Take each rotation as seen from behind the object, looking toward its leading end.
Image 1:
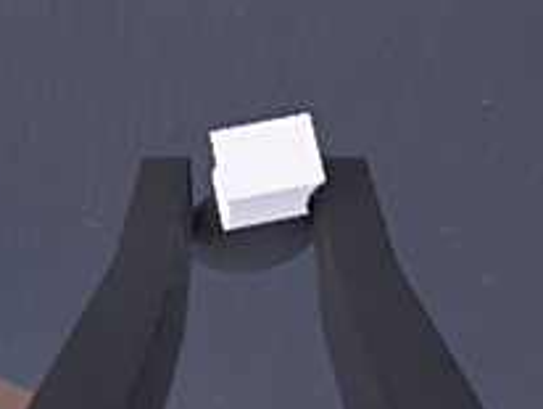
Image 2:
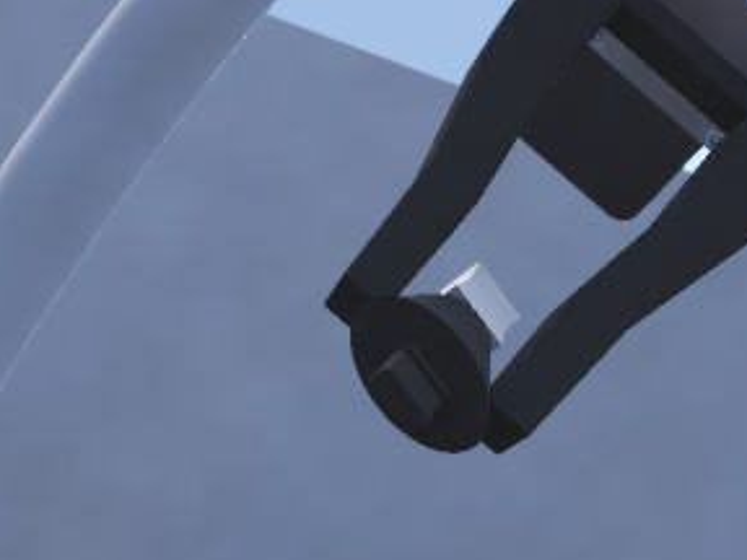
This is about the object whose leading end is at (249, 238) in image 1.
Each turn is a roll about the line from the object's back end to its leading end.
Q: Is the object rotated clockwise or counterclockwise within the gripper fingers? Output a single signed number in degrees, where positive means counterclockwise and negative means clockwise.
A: 11.9
